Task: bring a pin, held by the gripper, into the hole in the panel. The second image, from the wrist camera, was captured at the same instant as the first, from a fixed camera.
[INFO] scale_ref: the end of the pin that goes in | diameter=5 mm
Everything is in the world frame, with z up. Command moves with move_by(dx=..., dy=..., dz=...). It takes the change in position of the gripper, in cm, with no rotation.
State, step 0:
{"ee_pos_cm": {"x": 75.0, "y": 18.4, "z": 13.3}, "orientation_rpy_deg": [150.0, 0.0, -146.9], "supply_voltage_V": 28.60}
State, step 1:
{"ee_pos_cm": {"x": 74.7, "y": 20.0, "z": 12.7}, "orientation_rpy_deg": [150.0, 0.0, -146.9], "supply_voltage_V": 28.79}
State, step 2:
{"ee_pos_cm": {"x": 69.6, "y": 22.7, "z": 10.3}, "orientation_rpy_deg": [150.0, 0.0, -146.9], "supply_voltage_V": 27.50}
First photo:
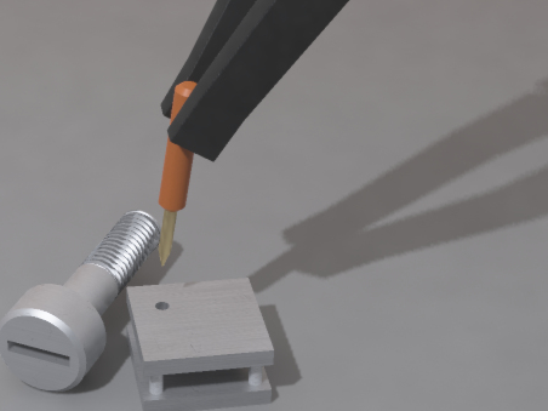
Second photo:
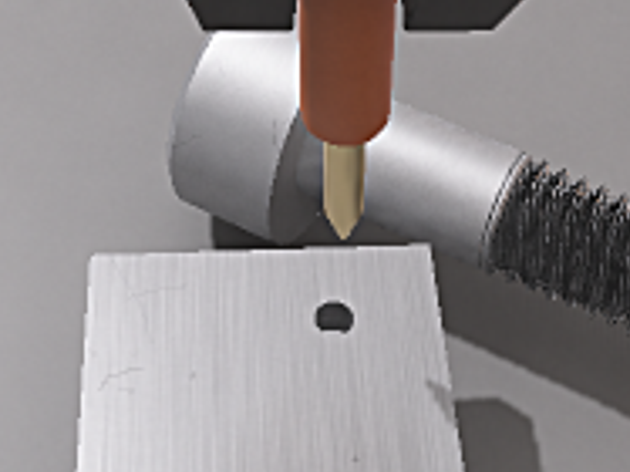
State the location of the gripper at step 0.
{"x": 75.0, "y": 18.4, "z": 13.3}

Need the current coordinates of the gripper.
{"x": 69.6, "y": 22.7, "z": 10.3}
